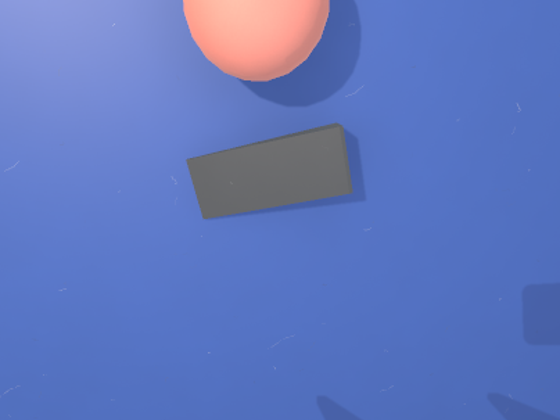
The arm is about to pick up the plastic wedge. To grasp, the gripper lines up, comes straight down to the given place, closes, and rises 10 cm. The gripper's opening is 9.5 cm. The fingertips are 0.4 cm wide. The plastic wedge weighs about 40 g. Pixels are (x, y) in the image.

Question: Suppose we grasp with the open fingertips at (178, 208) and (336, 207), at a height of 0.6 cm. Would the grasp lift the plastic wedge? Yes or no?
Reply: No
